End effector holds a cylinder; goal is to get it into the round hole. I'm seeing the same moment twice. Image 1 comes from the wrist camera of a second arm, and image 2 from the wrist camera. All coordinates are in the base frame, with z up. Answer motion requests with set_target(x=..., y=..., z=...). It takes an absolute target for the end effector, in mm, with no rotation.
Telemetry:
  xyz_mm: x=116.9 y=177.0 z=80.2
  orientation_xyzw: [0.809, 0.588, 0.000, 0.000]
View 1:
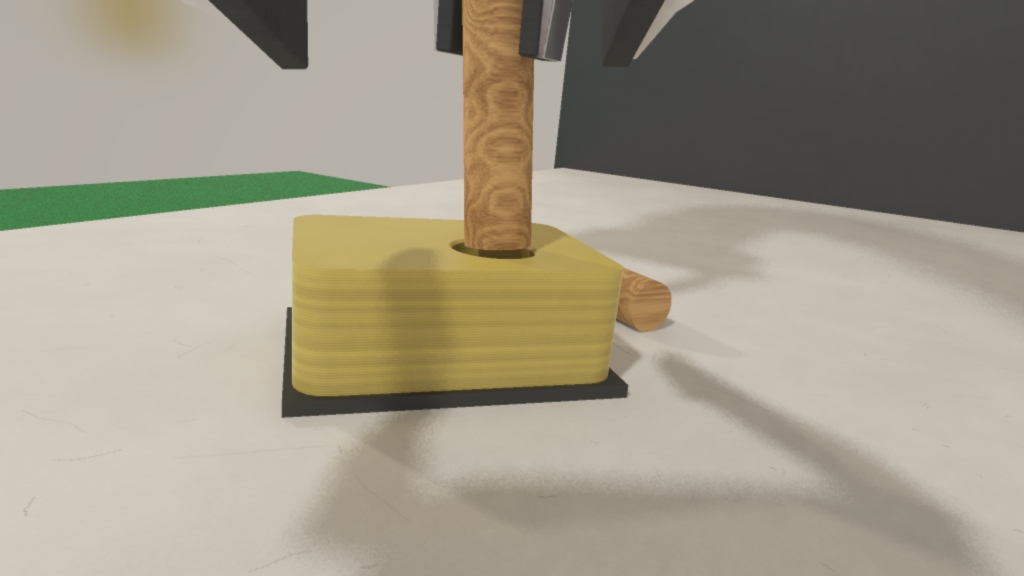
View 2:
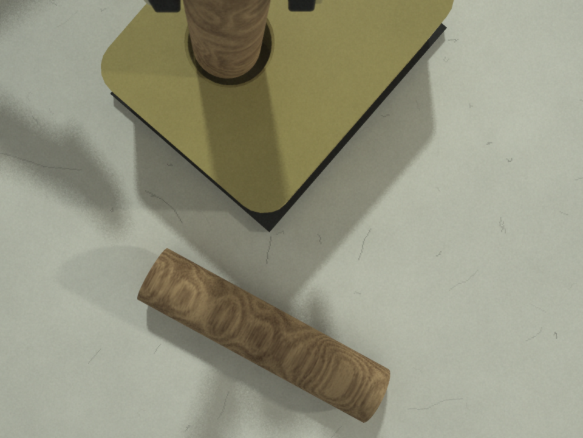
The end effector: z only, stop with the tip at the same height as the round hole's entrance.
set_target(x=116.9, y=177.0, z=79.2)
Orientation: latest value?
[0.809, 0.588, 0.000, 0.000]
